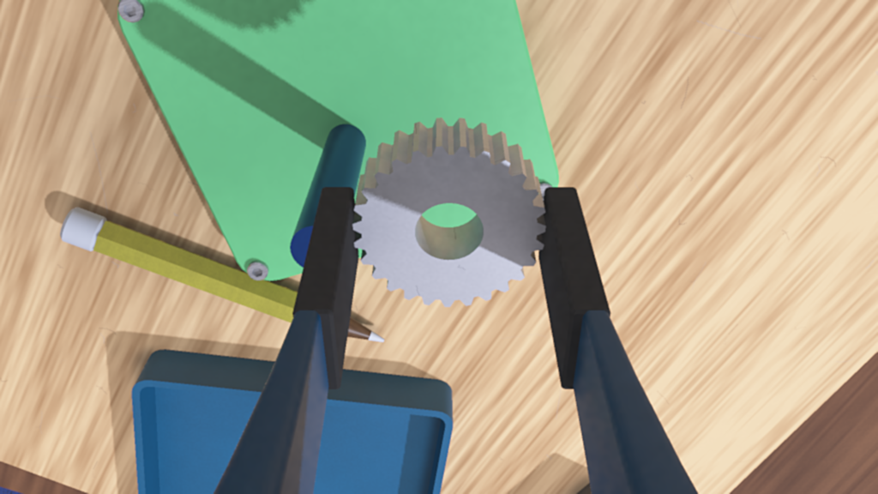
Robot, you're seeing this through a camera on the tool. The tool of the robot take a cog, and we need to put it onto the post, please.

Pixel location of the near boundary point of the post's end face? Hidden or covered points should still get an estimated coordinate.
(318, 226)

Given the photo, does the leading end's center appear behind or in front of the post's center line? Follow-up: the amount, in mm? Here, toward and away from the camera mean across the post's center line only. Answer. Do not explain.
In front, 17.4 mm

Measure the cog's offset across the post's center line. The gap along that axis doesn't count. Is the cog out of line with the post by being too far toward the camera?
Yes

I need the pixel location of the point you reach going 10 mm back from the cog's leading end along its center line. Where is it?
(449, 230)

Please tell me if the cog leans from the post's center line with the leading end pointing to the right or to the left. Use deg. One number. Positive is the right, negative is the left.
-1.0

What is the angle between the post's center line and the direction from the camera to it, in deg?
30.3°

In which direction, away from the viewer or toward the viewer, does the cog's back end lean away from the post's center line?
Away

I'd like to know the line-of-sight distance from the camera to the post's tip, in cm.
15.7 cm

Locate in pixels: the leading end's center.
(448, 200)

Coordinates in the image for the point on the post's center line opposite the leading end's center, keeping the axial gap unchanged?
(312, 261)

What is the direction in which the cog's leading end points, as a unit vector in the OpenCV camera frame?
[0.00, -0.58, 0.81]

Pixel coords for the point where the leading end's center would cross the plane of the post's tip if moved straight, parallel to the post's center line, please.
(448, 189)

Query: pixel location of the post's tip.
(316, 249)

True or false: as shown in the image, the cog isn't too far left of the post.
True

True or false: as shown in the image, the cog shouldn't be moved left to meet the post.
False

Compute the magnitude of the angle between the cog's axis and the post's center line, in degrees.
6.7°
